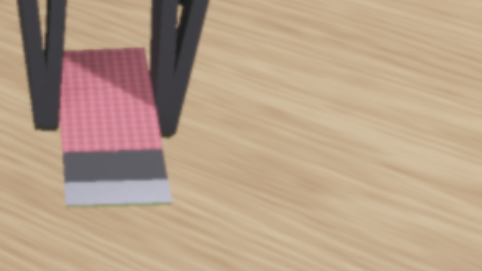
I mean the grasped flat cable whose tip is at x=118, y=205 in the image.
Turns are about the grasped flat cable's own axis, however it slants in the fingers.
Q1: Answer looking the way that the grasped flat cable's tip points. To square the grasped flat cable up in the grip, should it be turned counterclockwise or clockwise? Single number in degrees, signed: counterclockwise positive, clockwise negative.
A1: 7
